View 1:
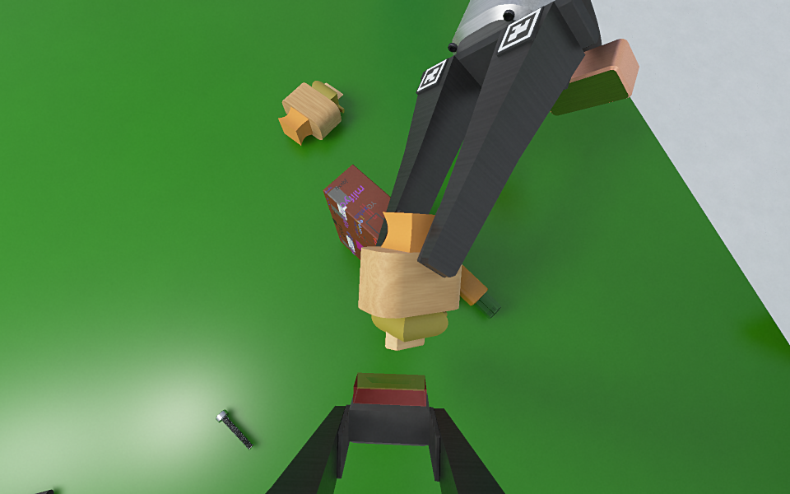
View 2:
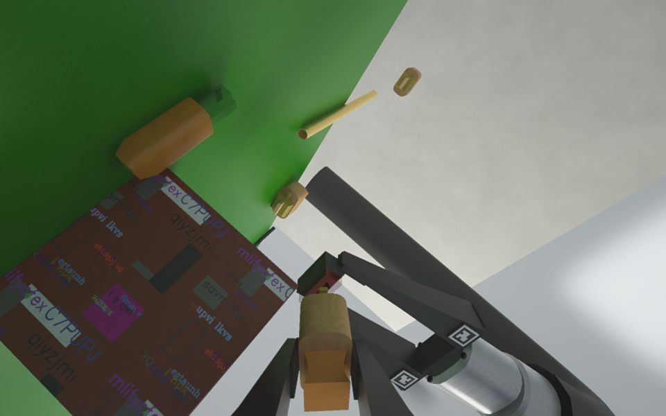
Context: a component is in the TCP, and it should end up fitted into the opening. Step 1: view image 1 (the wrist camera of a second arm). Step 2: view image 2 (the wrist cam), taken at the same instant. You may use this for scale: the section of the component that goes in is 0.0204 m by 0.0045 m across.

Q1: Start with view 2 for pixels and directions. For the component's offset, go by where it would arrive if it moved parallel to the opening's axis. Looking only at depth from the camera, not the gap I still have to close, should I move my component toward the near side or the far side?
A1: Toward the far side.
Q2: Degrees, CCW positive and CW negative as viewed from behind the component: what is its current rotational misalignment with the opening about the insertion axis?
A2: 38°
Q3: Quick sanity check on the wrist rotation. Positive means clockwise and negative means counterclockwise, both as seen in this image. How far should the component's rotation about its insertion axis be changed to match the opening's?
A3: 38°
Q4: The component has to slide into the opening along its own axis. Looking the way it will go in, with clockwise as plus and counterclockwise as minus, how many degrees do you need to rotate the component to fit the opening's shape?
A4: +38°
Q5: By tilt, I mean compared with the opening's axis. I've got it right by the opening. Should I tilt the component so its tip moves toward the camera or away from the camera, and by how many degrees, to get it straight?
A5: Tip toward the camera, 2°
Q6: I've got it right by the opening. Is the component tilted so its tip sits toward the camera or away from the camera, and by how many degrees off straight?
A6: Tip away from the camera, 2°
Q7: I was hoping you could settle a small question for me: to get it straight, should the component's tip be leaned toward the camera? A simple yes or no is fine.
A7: Yes
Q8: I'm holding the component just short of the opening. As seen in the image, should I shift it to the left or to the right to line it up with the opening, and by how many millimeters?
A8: To the left, 1 mm
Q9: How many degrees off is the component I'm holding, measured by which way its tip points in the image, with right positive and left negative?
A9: -2°
